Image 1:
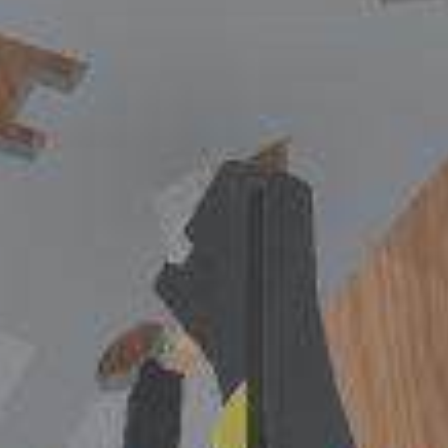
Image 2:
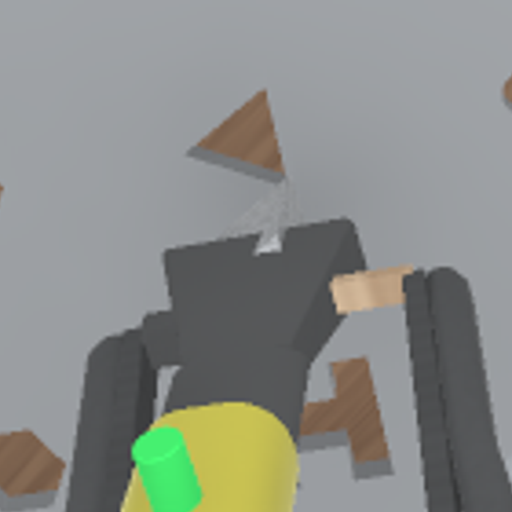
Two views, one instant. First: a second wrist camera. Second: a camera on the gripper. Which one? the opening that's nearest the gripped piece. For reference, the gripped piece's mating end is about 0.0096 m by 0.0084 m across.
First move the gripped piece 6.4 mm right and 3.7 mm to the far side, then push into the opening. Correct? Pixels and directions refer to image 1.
Not yet. Swing the gripped piece's rear end 5.2° to the far side, pivoting on its tip. Roll it 2.6° clockwise, as seen from its rear end. Then make that move, and guide it straight in.
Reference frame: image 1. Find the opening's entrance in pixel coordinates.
(260, 175)
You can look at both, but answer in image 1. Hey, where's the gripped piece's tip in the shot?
(203, 187)
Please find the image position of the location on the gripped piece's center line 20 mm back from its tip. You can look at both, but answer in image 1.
(239, 308)
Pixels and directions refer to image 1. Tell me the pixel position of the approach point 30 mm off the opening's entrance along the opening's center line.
(330, 380)
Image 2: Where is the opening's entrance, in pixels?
(245, 143)
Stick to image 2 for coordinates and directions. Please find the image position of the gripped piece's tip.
(276, 220)
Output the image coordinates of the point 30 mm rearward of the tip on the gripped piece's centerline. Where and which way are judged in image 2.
(229, 420)
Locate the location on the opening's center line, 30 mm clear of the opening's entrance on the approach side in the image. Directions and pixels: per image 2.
(213, 300)
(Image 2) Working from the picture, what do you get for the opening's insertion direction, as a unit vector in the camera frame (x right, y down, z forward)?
[0.07, -0.26, 0.96]
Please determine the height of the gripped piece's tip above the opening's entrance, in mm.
2.9 mm
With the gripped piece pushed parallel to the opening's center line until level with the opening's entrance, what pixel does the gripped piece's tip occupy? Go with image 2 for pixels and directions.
(278, 207)
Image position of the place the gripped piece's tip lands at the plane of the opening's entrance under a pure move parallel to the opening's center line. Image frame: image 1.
(197, 169)
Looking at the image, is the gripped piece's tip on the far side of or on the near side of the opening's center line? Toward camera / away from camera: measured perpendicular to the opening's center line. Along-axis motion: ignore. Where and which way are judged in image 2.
Far side
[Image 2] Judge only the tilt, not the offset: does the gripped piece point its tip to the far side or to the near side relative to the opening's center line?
Near side
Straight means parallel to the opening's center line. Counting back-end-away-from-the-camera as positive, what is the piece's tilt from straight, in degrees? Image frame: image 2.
4.5 degrees
